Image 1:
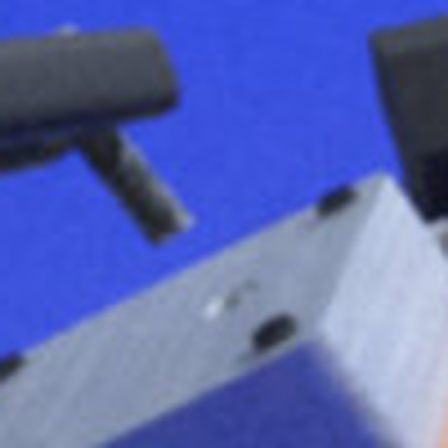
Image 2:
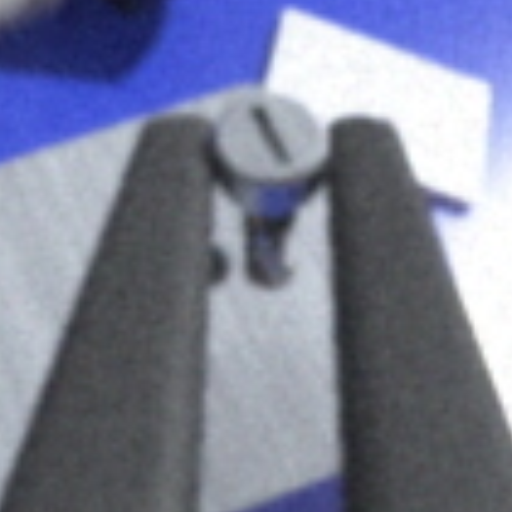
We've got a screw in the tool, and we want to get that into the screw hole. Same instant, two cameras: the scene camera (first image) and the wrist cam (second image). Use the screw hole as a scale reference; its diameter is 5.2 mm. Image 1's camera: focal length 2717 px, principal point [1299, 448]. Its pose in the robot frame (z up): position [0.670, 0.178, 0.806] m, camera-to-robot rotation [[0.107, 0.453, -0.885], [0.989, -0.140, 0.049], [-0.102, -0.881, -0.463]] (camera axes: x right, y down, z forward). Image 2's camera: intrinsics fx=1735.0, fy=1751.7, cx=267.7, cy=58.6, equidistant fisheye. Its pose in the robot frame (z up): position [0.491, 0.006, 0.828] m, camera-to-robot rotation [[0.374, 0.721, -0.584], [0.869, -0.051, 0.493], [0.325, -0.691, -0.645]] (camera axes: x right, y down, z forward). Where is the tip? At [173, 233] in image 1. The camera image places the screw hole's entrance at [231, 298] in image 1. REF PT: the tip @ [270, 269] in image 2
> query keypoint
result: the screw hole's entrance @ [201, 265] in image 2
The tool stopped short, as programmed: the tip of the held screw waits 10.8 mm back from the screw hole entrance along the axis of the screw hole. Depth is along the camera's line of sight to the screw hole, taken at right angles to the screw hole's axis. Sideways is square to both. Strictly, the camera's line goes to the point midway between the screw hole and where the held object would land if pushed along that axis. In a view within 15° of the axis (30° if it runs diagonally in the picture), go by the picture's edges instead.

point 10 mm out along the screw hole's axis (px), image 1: [172, 219]
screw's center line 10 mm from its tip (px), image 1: [106, 150]
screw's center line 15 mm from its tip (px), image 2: [270, 178]
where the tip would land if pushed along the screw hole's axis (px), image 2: [266, 329]
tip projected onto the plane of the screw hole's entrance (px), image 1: [239, 321]

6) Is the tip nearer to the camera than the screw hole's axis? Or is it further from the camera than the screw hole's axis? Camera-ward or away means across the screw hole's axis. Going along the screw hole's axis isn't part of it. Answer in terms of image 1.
nearer

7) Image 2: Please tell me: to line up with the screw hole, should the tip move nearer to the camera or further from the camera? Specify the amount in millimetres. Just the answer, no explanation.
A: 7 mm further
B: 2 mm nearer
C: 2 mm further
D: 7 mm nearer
A

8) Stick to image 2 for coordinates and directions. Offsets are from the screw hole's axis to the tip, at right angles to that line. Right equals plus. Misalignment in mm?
7 mm

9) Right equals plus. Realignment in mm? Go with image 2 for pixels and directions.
-7 mm
